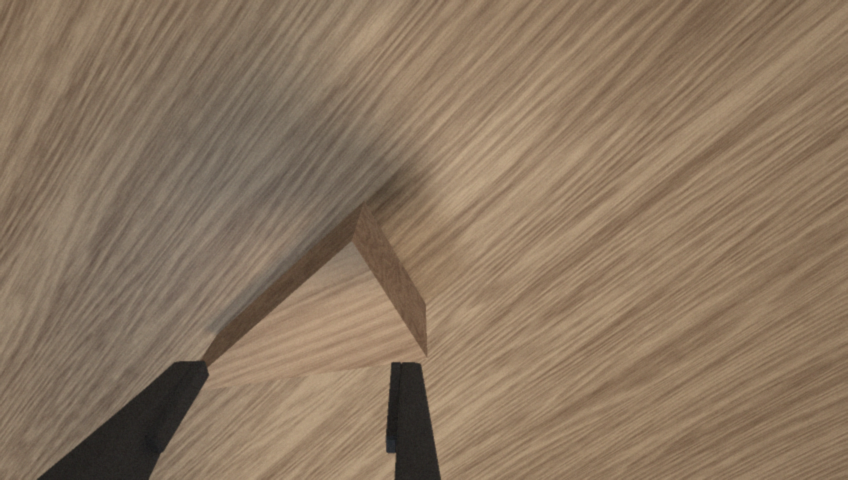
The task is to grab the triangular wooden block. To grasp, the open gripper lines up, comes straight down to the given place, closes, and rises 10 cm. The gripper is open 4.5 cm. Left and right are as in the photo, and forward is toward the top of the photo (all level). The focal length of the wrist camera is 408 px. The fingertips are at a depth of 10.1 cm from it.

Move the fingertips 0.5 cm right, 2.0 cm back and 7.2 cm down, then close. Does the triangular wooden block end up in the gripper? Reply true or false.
false

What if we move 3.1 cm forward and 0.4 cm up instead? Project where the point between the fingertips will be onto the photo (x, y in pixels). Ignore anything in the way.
[274, 266]

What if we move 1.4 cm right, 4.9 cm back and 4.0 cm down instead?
[380, 385]

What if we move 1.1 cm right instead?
[343, 367]

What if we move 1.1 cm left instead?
[255, 368]

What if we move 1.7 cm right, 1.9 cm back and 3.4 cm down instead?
[383, 336]

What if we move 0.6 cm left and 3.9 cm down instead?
[312, 282]

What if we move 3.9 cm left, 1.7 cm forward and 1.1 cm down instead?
[146, 285]
